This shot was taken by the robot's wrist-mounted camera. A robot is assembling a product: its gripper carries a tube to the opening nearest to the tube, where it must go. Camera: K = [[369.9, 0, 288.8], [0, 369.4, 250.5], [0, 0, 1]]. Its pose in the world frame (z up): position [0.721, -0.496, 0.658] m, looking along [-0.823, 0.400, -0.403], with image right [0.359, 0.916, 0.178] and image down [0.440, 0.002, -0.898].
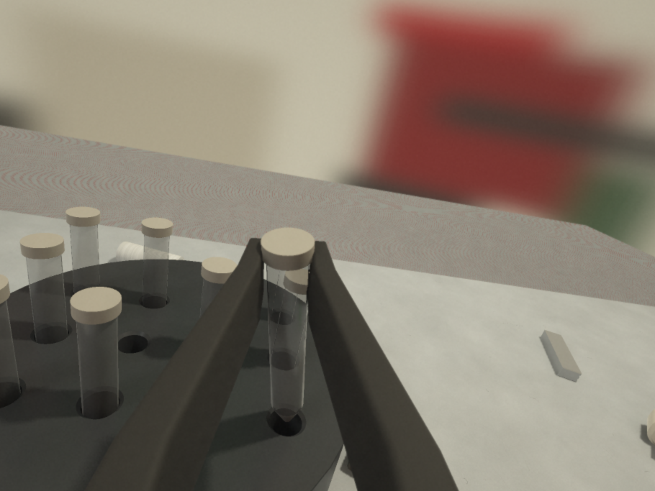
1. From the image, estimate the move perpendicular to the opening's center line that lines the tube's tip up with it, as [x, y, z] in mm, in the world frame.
[-0.1, -0.3, 0.0]

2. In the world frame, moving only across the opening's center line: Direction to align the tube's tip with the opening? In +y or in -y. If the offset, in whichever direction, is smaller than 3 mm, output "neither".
neither

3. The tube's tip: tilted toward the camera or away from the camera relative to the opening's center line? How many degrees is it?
10.7° away

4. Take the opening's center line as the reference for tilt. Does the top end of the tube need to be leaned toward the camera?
No

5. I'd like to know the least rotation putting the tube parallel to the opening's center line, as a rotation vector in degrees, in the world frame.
[-12, -5, 0]

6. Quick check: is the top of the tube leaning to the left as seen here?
Yes.

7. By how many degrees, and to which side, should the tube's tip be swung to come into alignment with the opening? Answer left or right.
7.9 degrees, left

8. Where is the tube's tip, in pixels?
(287,418)

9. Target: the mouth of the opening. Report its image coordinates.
(286,419)

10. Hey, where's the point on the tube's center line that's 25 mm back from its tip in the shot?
(287,385)

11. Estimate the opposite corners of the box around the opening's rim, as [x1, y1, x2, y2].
[269, 405, 302, 433]

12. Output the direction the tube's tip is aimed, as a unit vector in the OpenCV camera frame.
[-0.01, 0.84, 0.55]

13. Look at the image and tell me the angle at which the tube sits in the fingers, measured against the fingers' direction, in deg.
87.8

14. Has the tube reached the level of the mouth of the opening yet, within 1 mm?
Yes

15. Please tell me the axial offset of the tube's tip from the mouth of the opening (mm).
1

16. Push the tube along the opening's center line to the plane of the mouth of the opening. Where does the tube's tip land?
(286,419)

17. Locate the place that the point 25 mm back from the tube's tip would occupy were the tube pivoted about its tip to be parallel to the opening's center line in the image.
(296,379)

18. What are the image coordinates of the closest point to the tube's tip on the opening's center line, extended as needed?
(286,418)
